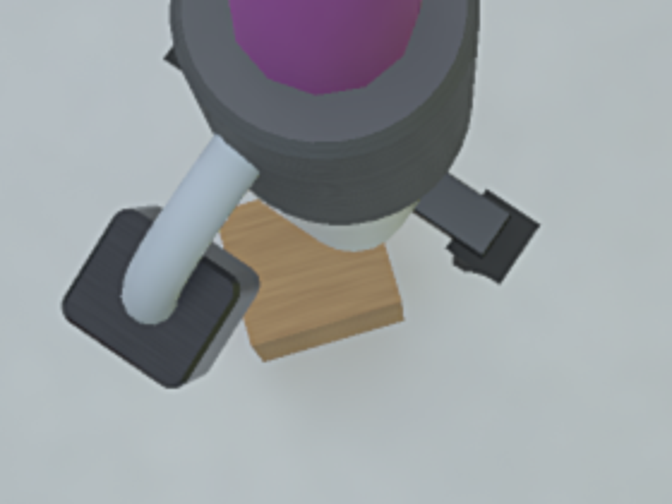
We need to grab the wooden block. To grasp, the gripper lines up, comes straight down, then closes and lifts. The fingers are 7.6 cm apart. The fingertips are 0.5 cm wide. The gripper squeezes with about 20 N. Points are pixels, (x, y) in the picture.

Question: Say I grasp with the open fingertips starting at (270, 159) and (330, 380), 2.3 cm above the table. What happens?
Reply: It's held firmly, and lifts cleanly.
